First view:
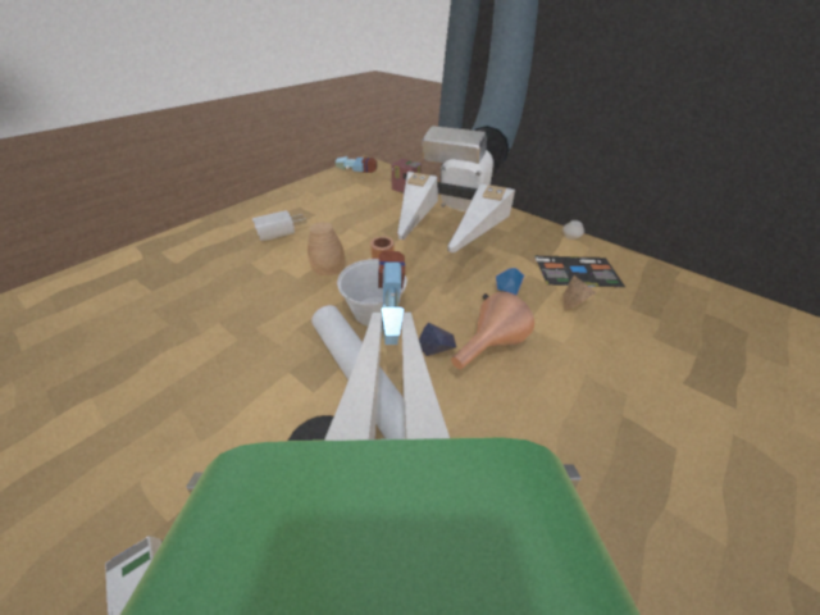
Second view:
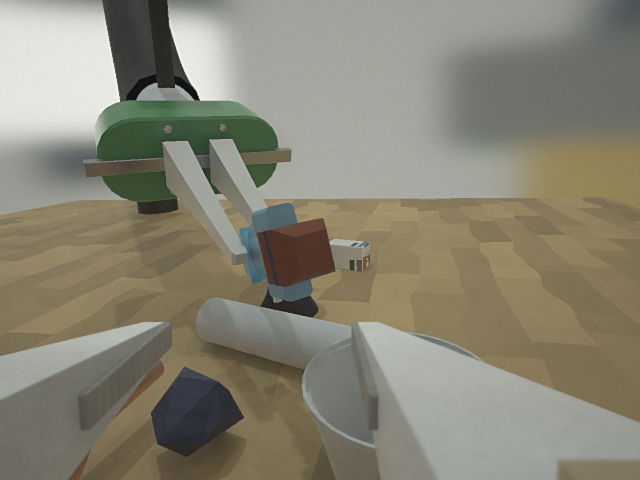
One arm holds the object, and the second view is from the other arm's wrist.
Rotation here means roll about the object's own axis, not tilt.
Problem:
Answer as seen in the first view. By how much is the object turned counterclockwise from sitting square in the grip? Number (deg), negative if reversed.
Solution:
-4

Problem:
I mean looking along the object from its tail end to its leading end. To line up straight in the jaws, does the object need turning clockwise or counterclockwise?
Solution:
counterclockwise

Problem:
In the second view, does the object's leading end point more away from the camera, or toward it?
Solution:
toward
